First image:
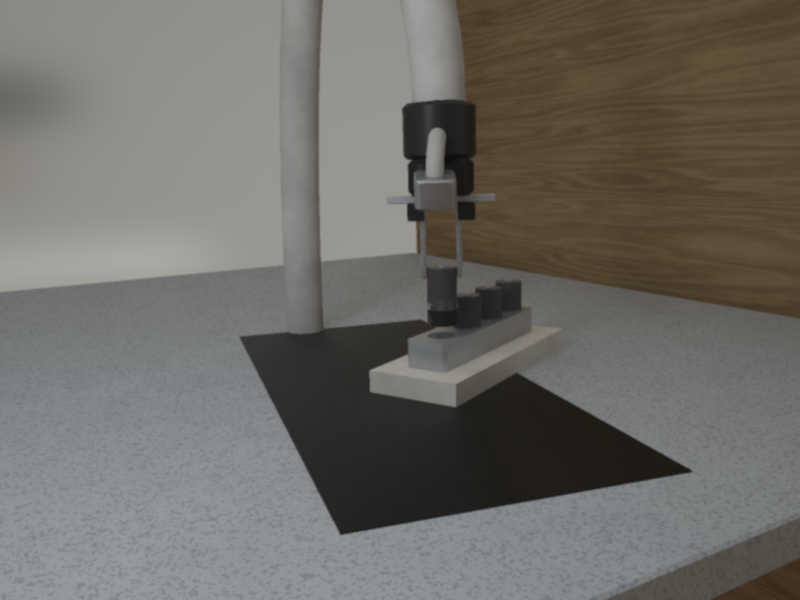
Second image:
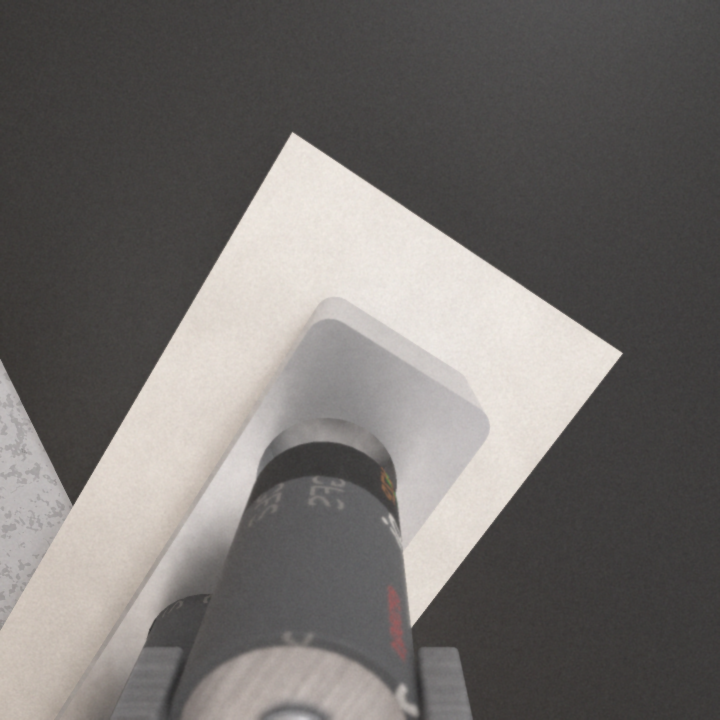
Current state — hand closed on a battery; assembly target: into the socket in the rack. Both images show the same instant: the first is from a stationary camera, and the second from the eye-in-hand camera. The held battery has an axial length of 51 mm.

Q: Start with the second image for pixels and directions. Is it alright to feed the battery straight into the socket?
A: Yes. It's lined up and straight, so guide it straight in.
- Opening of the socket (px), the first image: (442, 335)
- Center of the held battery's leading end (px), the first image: (442, 324)
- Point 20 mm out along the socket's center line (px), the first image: (442, 313)
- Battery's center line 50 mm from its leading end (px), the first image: (441, 267)
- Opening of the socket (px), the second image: (326, 484)
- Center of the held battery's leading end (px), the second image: (323, 509)
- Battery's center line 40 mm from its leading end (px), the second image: (302, 674)
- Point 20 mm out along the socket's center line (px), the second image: (320, 539)
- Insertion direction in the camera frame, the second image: [0.00, -0.25, 0.97]
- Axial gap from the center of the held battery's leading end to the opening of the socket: 10 mm
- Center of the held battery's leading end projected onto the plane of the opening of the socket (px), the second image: (326, 484)
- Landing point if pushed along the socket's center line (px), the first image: (442, 335)
